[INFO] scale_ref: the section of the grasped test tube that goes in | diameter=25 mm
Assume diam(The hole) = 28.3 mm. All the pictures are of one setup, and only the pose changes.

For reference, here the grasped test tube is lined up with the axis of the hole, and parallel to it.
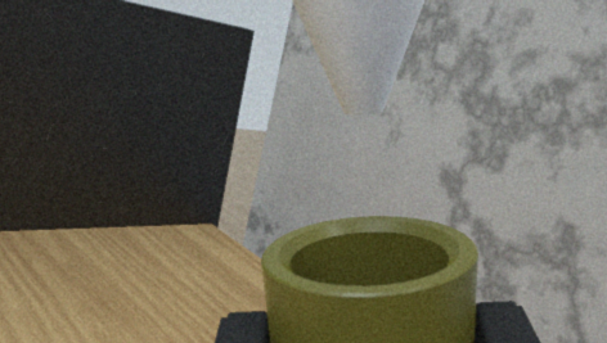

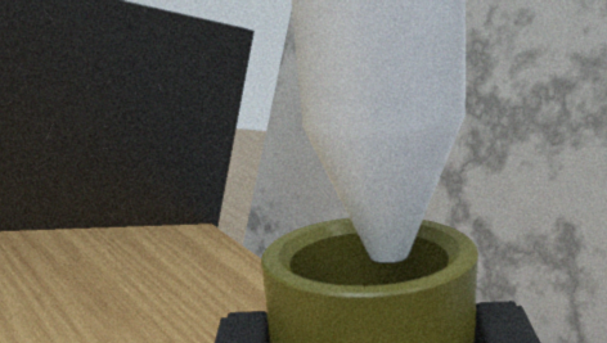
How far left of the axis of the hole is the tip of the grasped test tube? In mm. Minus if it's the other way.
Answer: -3.6

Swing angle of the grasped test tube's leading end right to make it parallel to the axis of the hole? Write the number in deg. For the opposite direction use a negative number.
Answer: -1

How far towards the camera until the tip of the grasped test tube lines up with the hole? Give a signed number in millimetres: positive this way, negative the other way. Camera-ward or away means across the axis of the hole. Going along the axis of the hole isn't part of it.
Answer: -4.4

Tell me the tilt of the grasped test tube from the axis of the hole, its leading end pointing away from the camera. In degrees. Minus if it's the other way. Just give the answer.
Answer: -2

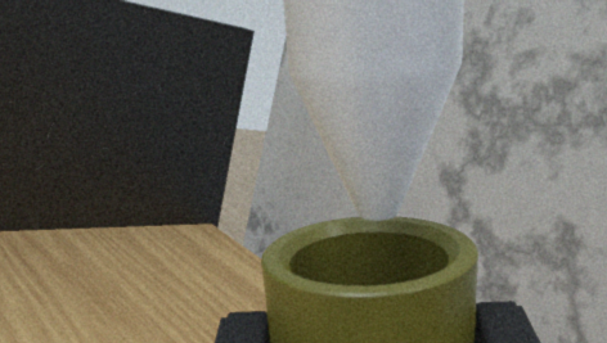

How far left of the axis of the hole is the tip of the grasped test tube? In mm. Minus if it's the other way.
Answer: -1.9

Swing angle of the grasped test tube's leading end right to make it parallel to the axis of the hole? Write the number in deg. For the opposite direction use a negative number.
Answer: 0

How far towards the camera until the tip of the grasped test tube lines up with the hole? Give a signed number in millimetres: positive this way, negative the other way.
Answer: -6.4

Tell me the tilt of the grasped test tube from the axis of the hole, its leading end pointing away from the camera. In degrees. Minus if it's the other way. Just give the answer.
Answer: 0

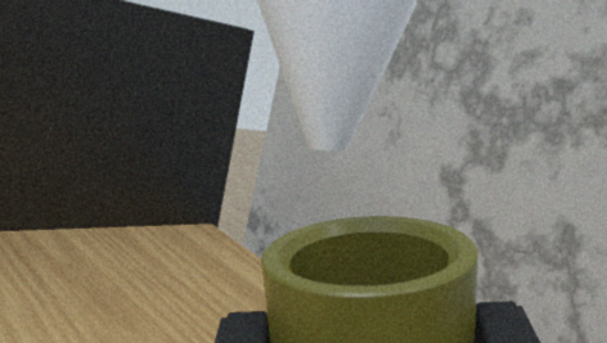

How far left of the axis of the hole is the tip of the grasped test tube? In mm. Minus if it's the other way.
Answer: 6.1

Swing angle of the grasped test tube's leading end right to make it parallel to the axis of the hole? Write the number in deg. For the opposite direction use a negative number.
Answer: 6

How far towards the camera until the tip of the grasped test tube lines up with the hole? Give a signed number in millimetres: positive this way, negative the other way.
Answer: 0.8

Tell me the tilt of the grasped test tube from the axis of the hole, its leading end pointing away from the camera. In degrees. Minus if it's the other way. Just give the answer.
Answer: -8
